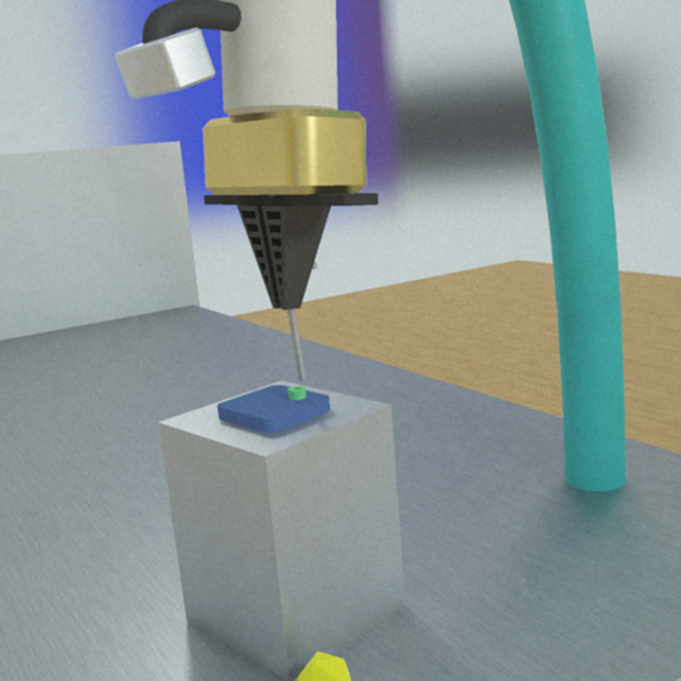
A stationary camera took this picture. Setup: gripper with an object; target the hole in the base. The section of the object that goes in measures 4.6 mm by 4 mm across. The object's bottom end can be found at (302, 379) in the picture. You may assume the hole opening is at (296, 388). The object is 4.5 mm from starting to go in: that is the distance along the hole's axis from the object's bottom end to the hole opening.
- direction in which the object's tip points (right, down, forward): [0.15, 0.97, 0.21]
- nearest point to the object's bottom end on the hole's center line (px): (295, 381)
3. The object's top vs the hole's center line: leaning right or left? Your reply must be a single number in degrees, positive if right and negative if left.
-3.7
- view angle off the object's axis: 75.8°
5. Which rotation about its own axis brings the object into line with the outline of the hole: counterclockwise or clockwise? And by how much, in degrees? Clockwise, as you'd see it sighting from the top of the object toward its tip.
Hard to tell from this view: probably between 21.0° clockwise and 38.0° counterclockwise. A closer look or another angle would help.
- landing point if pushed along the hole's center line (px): (303, 387)
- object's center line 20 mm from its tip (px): (296, 346)
